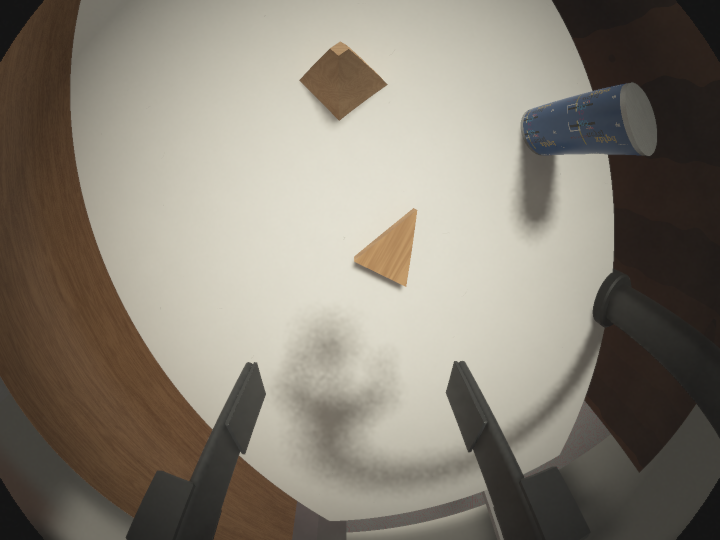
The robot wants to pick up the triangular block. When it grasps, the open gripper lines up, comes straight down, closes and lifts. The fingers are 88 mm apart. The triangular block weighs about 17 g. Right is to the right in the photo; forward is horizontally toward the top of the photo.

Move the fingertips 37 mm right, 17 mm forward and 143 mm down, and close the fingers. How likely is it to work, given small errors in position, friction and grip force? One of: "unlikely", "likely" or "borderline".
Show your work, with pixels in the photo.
Open fingertips: [346, 256] and [439, 256]
Their height above the table: 6 mm
Way in: clear.
The fingers overlap it by 9 mm from their tips.
Width at the pads: 50 mm
Once gripped, the pads press on it head-on.
Weight: about 17 g
Center of mass: [391, 251], 9 mm horizontally from the middle of where it's gripped
The pads can hold that.
Answer: likely

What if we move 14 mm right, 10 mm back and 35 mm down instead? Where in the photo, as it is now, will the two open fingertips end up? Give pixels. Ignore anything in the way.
[304, 352] and [450, 348]

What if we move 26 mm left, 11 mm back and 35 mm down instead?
[242, 349] and [385, 353]

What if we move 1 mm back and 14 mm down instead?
[270, 362] and [441, 361]

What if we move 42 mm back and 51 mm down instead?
[294, 373] and [417, 372]
